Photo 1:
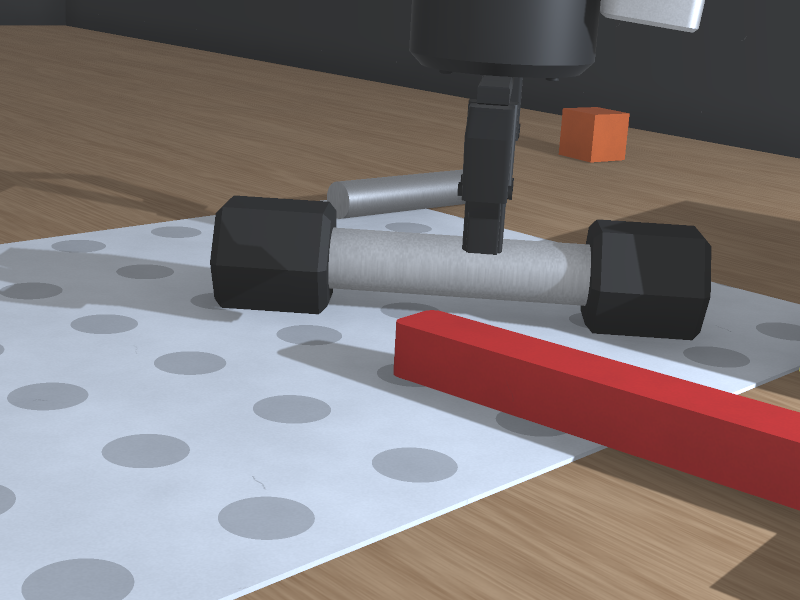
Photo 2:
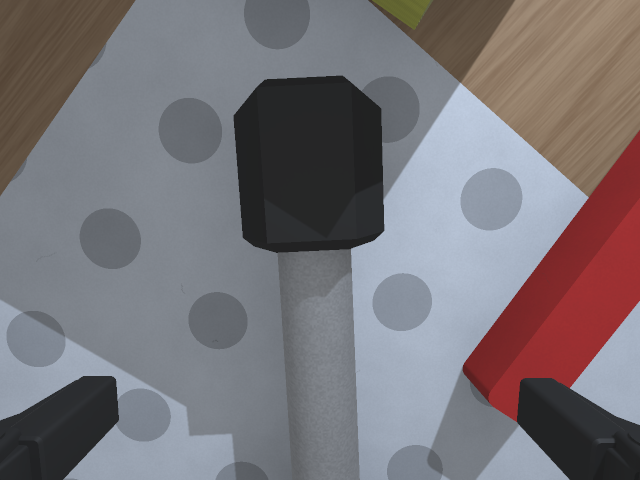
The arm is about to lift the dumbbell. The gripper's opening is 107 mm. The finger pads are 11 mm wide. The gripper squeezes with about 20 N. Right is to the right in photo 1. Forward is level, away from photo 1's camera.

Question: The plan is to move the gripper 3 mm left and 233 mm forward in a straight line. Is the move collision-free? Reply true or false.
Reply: true
